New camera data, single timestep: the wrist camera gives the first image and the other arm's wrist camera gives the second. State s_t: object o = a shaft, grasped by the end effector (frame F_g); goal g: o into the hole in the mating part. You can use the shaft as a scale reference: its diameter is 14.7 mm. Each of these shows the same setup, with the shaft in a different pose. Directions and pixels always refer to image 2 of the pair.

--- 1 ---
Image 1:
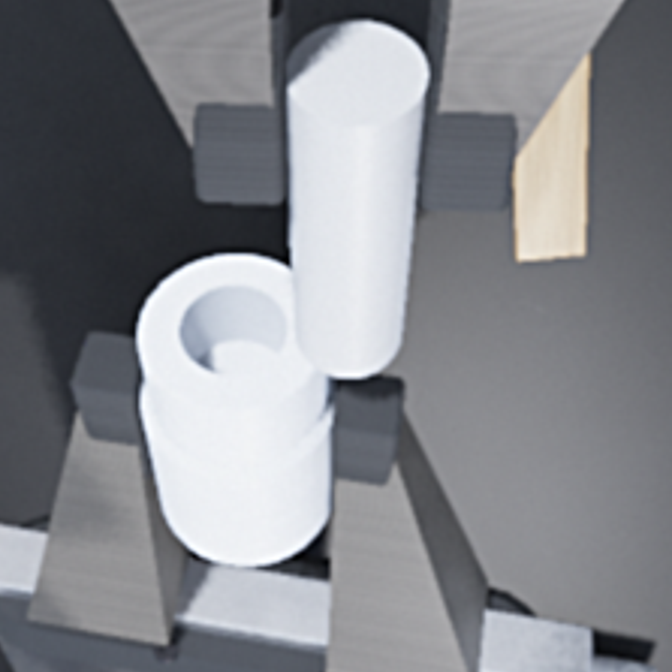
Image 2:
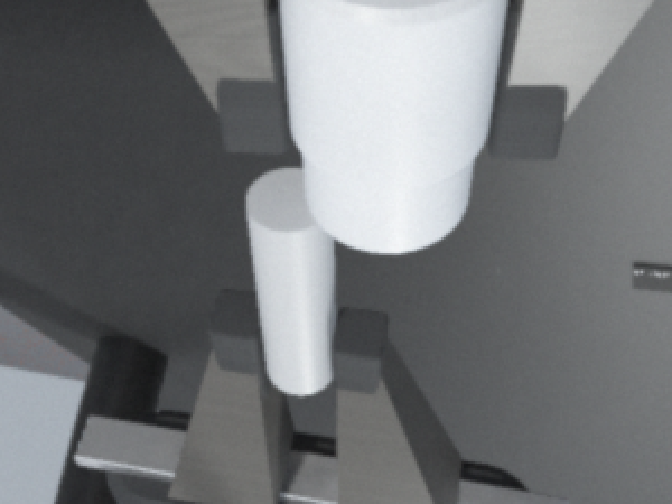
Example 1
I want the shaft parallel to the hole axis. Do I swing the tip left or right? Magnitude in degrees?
1° left
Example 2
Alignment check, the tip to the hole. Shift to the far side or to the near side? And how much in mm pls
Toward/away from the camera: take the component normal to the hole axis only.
1.5 mm to the near side
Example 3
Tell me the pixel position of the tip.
(289, 199)
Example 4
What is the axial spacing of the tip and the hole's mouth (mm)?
3.7

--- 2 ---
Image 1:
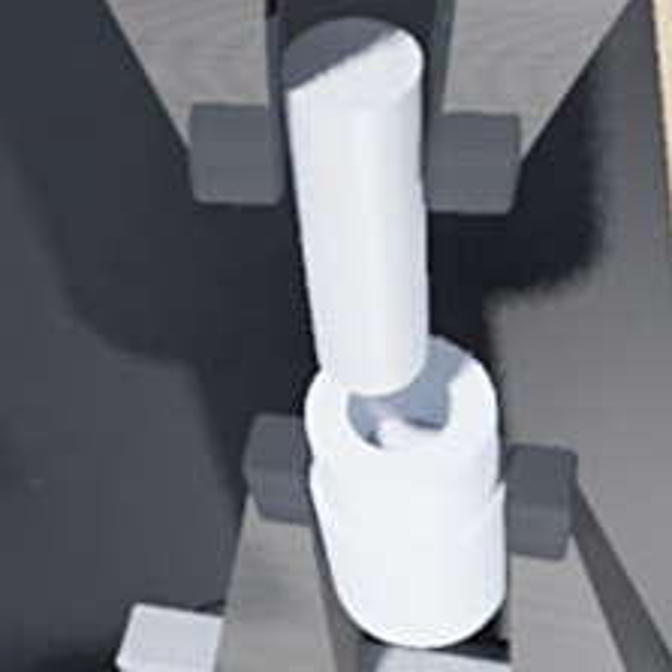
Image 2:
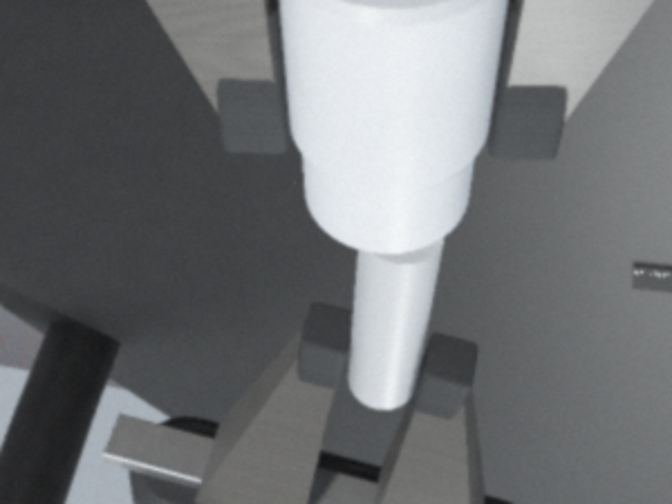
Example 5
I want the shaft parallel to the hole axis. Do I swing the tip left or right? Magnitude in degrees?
3° left
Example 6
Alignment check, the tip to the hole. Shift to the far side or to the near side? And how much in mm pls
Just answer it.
0.8 mm to the near side
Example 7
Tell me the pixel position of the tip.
(402, 230)
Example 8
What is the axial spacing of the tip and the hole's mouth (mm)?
12.1

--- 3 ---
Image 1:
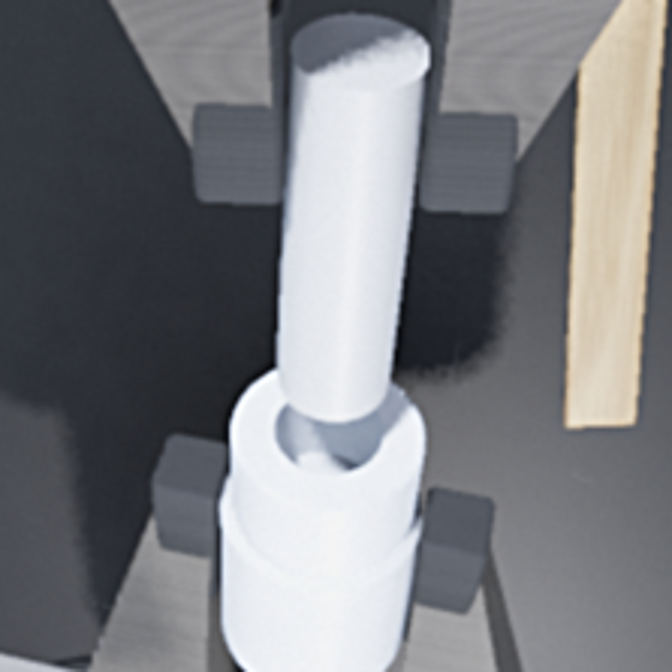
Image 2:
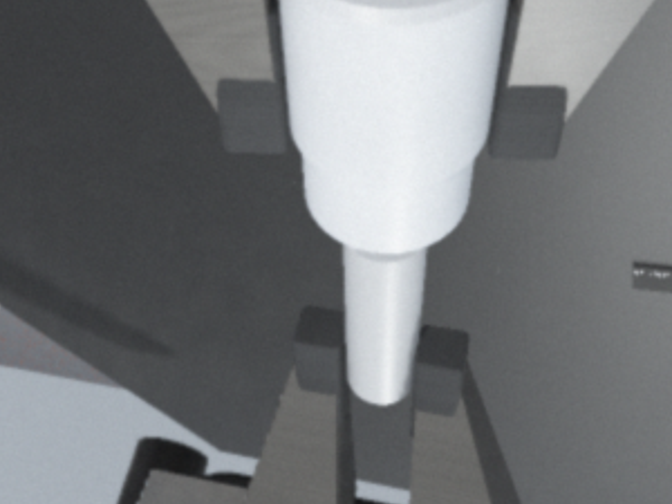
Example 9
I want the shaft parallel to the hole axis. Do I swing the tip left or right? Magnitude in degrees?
0°
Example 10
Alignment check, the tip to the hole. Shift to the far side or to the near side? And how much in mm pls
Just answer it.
0.2 mm to the near side
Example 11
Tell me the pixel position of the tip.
(385, 228)
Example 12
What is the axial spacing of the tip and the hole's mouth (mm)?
10.8

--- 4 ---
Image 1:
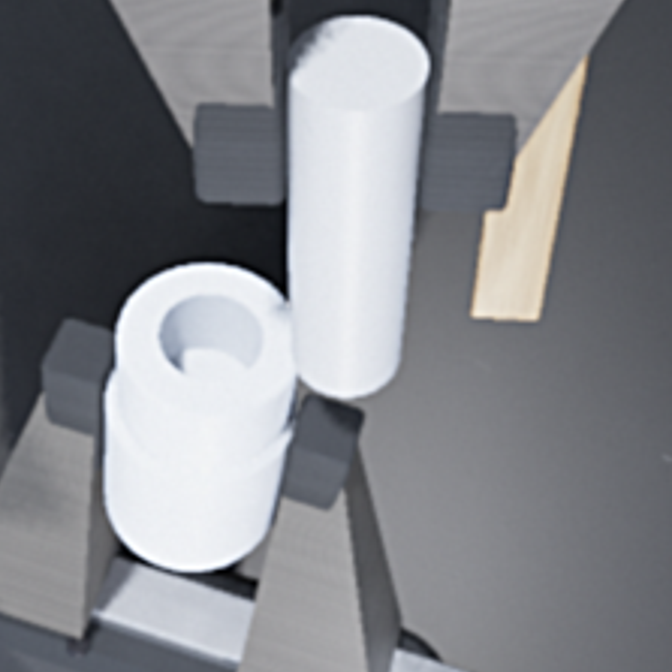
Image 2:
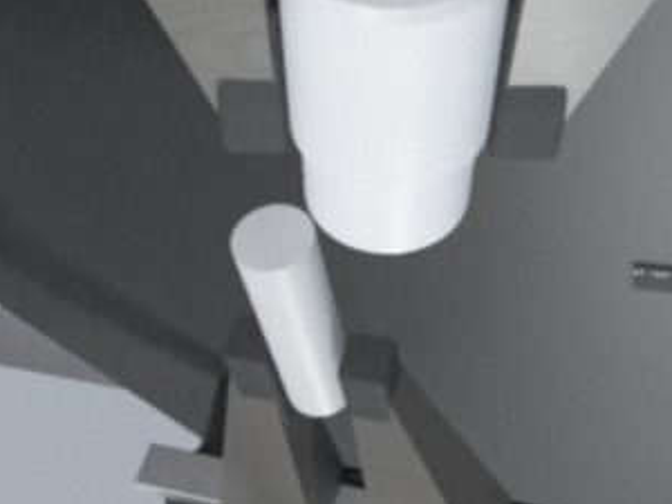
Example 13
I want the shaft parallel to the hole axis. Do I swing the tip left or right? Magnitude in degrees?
7° right
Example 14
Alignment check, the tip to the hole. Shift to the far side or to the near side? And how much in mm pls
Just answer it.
0.9 mm to the far side
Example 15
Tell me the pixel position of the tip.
(272, 237)
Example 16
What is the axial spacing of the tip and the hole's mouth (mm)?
10.5

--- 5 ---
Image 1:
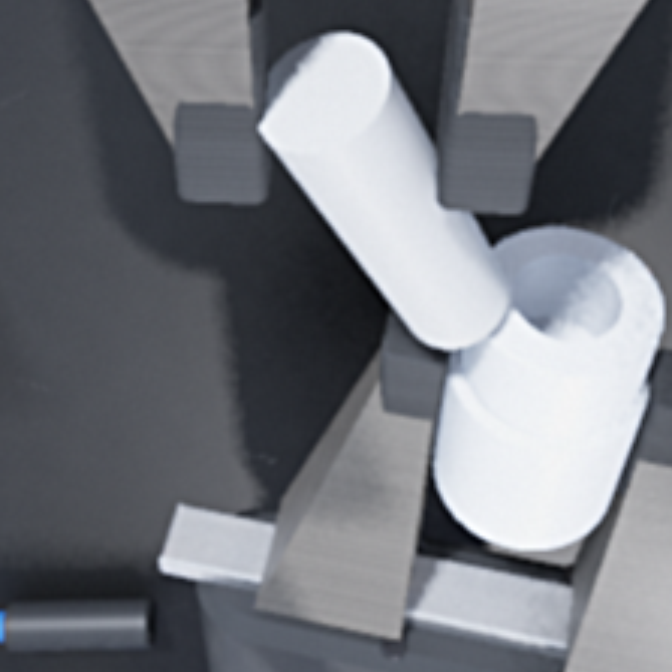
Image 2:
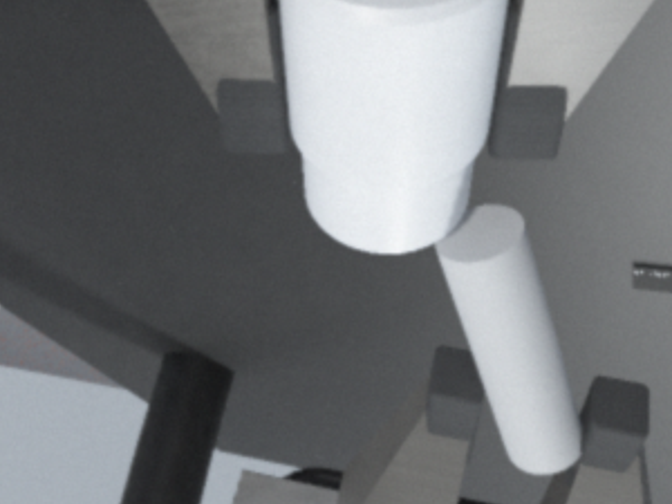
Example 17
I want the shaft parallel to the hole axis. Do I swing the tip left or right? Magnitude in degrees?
20° right
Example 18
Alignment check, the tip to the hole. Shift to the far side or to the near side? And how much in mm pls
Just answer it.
4.8 mm to the far side
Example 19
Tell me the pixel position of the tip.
(479, 232)
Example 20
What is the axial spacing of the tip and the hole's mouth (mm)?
3.2
